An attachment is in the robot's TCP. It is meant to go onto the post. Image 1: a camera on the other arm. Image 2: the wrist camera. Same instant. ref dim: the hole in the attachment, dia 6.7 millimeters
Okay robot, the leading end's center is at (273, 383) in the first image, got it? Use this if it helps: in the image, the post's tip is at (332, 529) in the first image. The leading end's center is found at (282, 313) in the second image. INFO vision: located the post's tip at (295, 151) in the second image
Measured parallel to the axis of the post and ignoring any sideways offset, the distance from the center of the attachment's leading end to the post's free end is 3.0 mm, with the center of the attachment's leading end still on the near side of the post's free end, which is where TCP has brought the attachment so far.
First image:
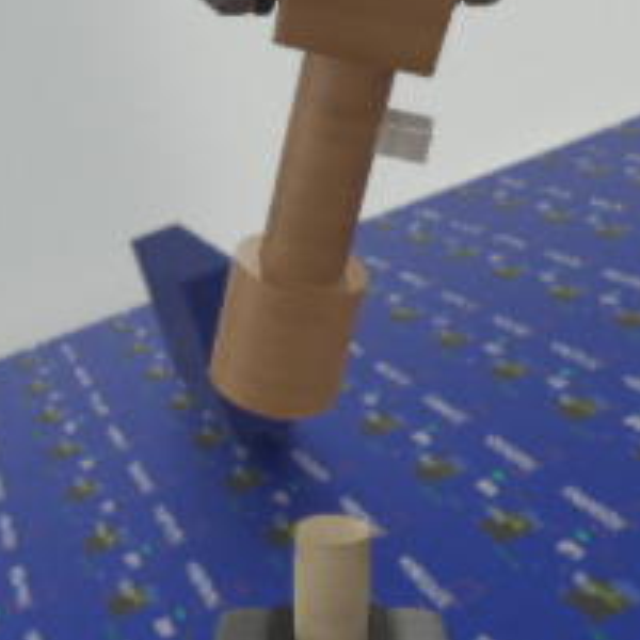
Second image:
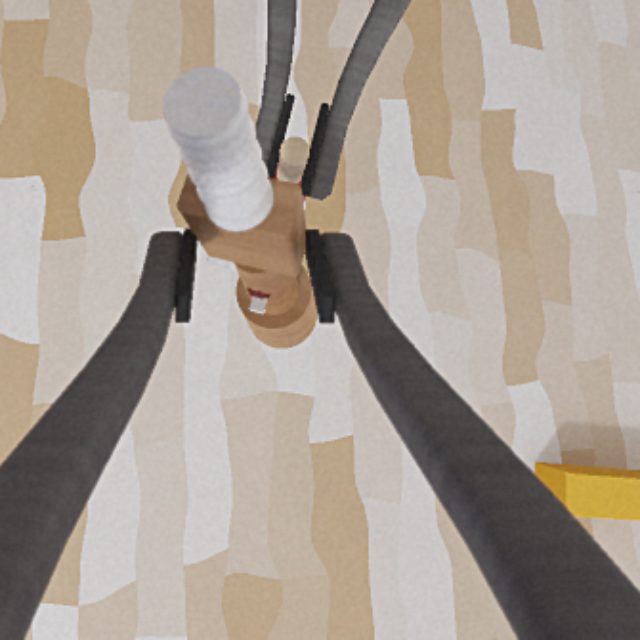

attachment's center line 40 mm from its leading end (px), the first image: (355, 37)
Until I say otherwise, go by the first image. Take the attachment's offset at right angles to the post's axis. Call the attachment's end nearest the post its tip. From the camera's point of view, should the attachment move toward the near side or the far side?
Toward the near side.
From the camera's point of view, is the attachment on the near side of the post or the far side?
The far side.
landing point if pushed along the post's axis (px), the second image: (282, 312)
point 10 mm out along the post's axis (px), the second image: (297, 142)
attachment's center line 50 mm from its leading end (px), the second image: (246, 218)
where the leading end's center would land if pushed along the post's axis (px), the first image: (273, 409)
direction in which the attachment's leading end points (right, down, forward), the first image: [-0.21, 0.86, 0.46]
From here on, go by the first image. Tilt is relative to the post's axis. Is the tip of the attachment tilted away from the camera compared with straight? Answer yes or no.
yes
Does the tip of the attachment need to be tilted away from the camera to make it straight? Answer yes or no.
no
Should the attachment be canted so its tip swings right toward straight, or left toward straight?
Right
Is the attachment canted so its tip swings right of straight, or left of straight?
Left
